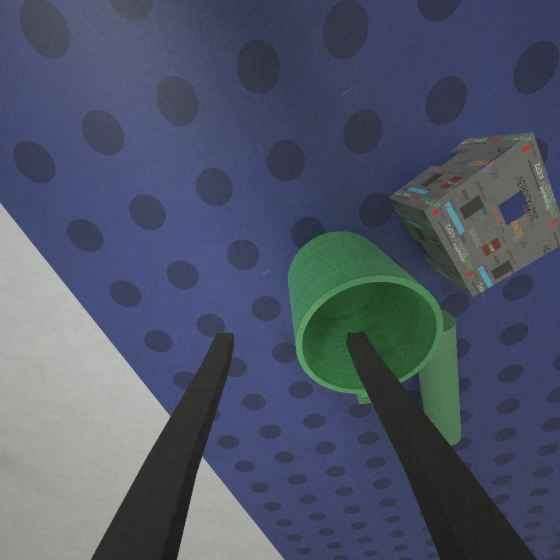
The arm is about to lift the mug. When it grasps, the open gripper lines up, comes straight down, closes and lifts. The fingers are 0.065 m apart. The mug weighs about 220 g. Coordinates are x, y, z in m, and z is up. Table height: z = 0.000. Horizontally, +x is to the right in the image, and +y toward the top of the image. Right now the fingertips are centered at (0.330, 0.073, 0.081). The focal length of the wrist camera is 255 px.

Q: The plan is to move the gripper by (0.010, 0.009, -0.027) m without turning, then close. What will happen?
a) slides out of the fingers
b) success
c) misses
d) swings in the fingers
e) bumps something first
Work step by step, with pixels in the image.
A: Open fingertips: (254, 301) and (353, 301)
Their height above the table: 0.054 m
Way in: clear.
The fingers overlap it by 0.031 m from their tips.
Width at the pads: 0.005 m
Once gripped, the pads press on it head-on.
Weight: about 220 g
Center of mass: (347, 305), 0.042 m horizontally from the middle of where it's gripped
The pads can hold that.
Answer: b
